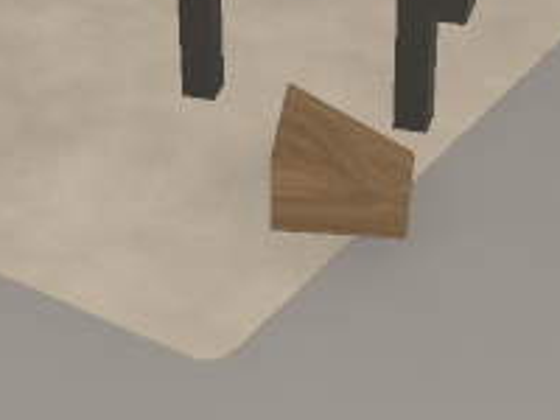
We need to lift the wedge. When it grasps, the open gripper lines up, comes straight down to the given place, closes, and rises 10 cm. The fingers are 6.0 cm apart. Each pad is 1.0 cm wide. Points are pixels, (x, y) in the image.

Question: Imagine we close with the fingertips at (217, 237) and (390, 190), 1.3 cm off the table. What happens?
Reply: It slips out of the fingers as they lift.
